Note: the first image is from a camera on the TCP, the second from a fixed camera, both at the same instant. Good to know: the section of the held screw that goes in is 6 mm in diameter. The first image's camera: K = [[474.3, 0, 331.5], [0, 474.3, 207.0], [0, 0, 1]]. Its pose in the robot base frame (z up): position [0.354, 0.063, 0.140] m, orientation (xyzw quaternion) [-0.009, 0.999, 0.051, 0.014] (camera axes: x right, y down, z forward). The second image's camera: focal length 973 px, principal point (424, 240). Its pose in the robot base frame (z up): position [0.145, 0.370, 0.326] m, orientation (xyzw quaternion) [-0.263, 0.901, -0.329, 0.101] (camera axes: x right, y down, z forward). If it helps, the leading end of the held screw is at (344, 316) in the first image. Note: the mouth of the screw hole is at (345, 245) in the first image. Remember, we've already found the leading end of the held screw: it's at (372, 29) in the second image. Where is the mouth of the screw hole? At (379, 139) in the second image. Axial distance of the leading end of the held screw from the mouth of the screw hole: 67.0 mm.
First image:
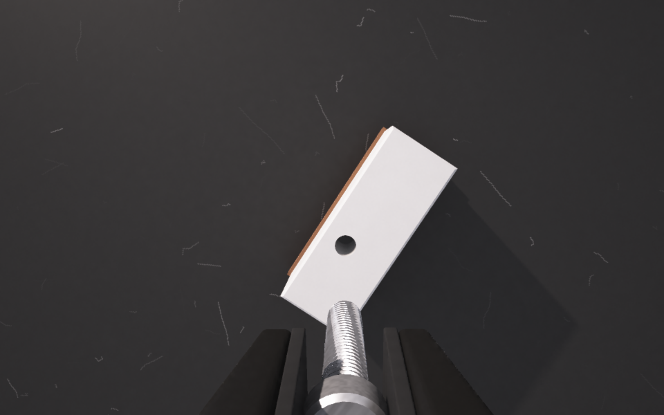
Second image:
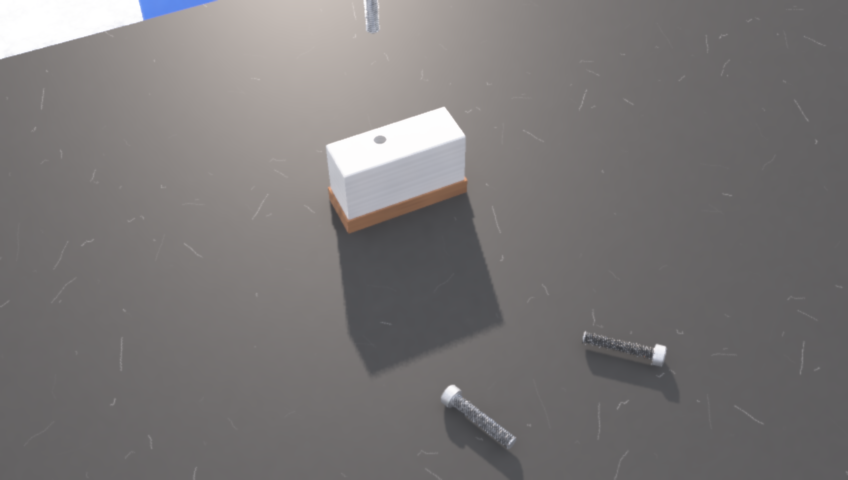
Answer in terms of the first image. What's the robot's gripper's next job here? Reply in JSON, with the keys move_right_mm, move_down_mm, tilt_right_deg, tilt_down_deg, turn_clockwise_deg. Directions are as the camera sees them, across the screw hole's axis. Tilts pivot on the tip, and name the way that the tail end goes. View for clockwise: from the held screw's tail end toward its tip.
{"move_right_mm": 0.1, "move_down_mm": -0.2, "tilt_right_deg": 0, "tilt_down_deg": 0, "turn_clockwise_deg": 0}
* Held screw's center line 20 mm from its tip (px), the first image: (344, 365)
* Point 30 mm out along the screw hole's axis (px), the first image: (345, 267)
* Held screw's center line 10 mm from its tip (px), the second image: (371, 10)
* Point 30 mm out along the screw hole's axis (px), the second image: (377, 93)
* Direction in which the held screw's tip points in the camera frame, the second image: [0.01, 0.64, 0.77]
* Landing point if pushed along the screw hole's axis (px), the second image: (379, 139)
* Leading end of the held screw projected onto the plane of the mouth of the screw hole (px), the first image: (345, 246)

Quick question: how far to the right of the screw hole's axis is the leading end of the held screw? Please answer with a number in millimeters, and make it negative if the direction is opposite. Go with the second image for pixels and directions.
0
